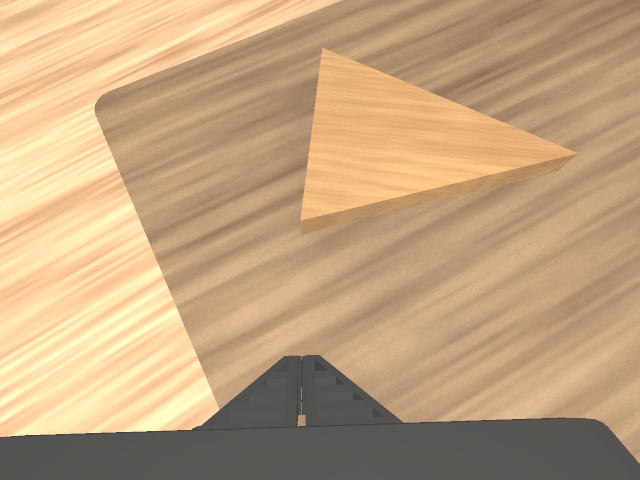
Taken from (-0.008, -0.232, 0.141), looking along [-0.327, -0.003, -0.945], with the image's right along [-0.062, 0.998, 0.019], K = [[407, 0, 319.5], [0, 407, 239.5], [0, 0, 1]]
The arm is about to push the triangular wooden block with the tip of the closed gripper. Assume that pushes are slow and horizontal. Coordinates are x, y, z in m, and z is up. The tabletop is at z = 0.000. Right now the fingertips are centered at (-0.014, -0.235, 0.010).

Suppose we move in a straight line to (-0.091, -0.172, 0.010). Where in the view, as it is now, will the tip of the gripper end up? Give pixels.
(486, 155)

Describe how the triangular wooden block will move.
It slides, and turns counterclockwise by about 15° (seen from above).
